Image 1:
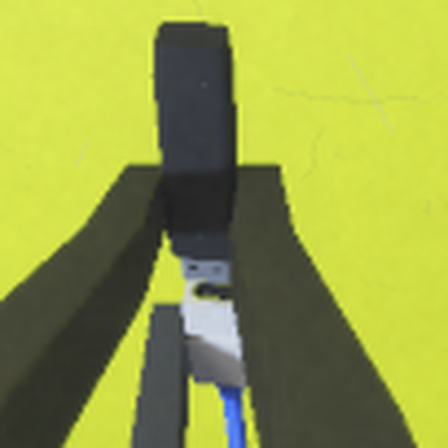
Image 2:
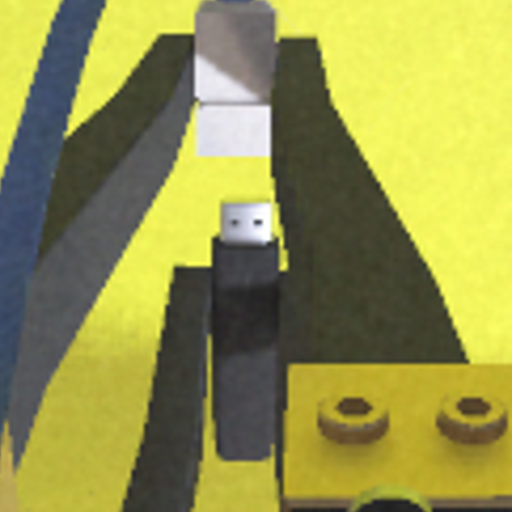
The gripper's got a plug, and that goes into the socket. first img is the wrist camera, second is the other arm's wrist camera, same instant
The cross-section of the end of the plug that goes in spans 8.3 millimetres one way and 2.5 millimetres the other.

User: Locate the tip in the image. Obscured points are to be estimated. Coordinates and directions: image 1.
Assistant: (207, 276)

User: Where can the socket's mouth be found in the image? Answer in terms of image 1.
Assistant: (221, 291)

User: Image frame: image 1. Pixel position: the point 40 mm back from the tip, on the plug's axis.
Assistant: (194, 80)

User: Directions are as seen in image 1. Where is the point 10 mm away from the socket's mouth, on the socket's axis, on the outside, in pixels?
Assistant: (217, 251)

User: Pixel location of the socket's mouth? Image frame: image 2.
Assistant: (236, 149)

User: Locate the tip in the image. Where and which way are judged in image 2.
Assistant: (246, 199)

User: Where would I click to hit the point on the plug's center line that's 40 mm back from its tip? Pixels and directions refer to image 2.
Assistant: (244, 414)

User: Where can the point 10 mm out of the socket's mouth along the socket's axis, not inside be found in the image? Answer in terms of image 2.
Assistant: (237, 208)

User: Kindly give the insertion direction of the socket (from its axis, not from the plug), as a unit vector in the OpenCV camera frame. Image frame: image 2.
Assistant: [0.02, -0.96, -0.28]

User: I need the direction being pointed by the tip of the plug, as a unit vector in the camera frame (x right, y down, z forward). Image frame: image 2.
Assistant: [0.04, -0.95, -0.31]

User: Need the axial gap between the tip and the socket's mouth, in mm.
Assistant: 7.3 mm

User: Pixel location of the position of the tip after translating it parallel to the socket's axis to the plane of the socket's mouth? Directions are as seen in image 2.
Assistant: (246, 155)

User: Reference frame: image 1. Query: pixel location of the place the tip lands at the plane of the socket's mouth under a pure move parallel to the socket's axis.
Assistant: (210, 305)

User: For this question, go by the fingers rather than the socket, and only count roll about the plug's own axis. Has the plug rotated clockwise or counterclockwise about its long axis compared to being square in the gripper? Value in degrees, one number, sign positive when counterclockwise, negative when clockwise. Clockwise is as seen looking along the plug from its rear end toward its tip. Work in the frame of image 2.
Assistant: -6

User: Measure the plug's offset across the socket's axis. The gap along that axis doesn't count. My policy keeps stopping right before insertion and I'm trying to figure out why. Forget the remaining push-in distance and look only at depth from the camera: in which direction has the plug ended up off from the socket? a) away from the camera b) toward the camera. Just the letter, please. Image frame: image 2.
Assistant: b

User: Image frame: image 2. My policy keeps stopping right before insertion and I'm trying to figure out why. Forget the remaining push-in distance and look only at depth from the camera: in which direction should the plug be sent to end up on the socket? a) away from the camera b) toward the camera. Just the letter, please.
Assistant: a

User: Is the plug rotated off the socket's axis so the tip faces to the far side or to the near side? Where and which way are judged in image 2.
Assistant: near side

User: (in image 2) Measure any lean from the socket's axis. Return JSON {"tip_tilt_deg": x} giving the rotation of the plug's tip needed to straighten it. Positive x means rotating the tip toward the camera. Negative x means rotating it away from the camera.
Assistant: {"tip_tilt_deg": -2}

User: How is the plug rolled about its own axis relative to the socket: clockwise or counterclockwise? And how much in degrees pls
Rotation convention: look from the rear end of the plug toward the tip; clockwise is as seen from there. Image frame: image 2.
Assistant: clockwise, 1°

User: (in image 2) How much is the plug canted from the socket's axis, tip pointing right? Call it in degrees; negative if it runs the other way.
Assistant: 1

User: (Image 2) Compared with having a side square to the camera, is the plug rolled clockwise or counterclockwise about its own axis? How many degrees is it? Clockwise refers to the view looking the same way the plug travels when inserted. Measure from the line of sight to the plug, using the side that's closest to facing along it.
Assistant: Can't tell exactly from this view: probably between 13° clockwise and 25° counterclockwise. I'd look again from closer, or from another side.
